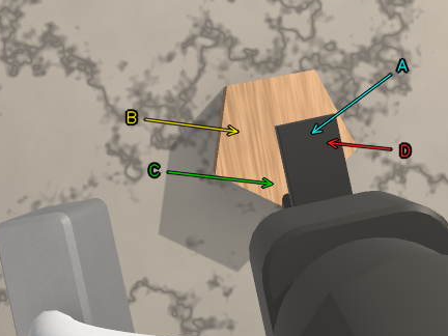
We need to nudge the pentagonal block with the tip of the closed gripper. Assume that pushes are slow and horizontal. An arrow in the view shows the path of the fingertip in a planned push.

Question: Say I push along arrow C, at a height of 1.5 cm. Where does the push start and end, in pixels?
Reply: From (168, 172) to (271, 183)

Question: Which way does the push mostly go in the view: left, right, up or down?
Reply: right

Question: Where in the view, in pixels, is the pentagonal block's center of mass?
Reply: (278, 137)

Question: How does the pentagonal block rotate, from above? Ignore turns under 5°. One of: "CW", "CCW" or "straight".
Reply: CCW
